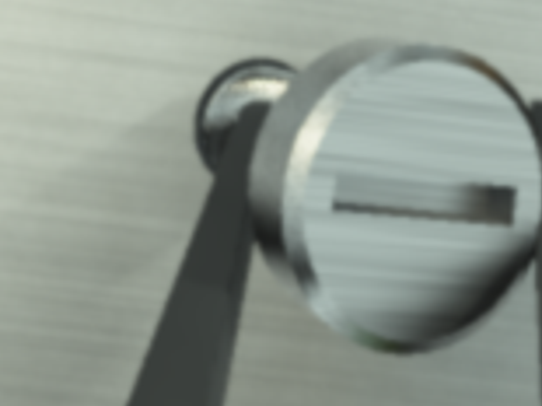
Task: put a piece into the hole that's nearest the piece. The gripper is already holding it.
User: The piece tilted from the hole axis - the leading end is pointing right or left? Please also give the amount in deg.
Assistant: 19° left
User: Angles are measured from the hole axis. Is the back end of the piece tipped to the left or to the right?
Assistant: right
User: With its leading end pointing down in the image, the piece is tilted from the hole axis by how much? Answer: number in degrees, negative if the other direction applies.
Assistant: -7
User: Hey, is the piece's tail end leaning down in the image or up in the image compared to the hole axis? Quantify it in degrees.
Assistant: 7° down
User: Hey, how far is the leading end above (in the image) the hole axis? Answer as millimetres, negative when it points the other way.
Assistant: 0.0
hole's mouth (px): (257, 124)
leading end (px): (256, 124)
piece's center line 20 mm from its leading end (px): (323, 153)
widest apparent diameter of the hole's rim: 137 px
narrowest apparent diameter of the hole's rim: 127 px
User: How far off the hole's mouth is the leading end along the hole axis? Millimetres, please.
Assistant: Can't tell exactly from nearly end-on: about 0 to 16 mm. A look from the side would settle it.
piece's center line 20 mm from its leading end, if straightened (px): (254, 127)
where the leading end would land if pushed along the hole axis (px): (257, 124)
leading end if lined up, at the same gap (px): (257, 124)
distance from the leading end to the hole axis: 0.1 mm
